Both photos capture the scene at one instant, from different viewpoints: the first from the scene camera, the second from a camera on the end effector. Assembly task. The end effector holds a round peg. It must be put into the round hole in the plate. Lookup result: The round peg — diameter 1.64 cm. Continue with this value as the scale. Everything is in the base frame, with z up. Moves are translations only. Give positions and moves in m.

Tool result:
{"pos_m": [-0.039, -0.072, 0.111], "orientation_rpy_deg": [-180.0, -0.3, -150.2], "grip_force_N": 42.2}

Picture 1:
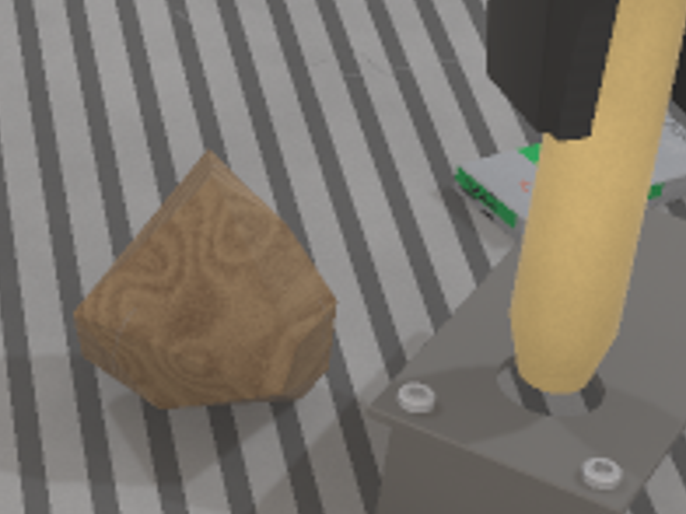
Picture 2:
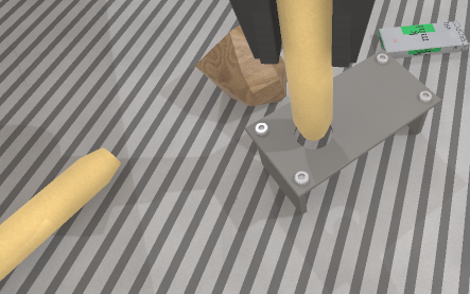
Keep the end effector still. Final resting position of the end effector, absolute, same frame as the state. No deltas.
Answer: [-0.039, -0.072, 0.111]

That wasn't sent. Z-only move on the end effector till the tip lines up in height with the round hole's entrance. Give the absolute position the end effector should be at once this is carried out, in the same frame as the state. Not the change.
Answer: [-0.039, -0.072, 0.109]
